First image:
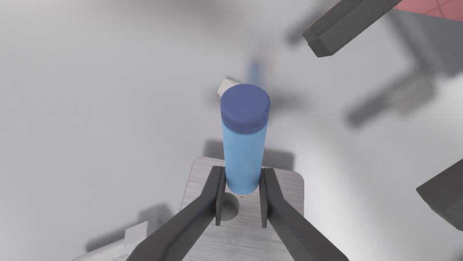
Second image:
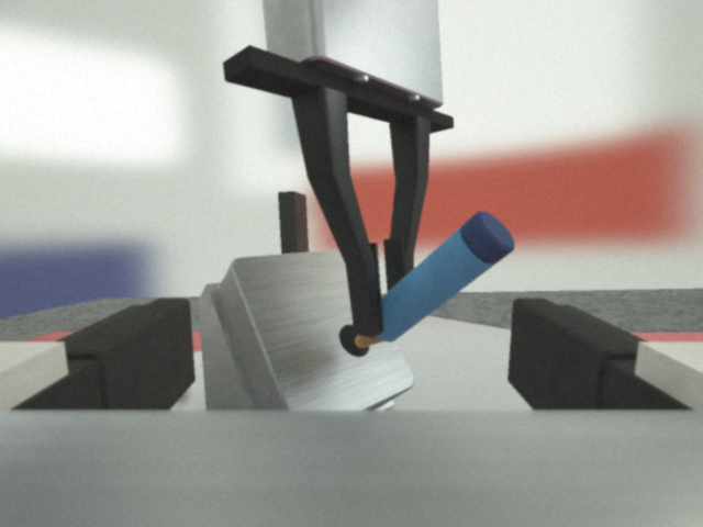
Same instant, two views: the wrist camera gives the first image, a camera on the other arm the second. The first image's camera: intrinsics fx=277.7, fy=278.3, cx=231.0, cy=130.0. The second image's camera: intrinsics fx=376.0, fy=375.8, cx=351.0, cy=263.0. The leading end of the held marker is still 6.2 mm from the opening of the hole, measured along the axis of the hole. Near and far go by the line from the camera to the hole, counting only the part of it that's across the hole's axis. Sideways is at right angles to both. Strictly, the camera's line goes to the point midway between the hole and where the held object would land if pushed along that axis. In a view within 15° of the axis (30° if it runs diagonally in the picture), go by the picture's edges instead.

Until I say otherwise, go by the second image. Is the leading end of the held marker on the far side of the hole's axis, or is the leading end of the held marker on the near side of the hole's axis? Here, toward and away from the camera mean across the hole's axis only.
near side
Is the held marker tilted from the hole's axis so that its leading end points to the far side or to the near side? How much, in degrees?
near side, 3°
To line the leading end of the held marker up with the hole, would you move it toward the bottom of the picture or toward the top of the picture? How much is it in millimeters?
up, 2.4 mm
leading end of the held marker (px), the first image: [242, 196]
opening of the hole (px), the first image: [225, 206]
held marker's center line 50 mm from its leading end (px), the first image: [243, 153]
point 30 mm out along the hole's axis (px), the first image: [226, 185]
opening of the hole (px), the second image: [354, 340]
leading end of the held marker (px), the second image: [352, 348]
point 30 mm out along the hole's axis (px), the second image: [389, 309]
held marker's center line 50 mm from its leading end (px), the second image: [424, 289]
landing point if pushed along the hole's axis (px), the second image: [345, 354]
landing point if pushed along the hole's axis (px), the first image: [241, 200]
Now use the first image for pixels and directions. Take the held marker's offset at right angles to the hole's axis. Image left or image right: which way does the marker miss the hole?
Image right
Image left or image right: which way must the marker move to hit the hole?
Image left
